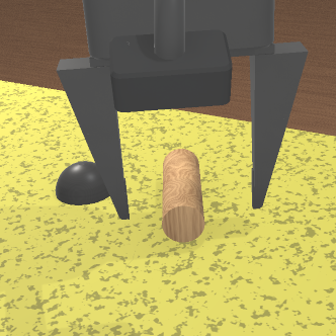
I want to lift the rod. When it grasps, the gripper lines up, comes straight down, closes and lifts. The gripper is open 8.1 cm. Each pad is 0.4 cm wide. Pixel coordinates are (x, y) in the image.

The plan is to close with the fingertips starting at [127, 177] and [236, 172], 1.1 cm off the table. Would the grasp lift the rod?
Yes
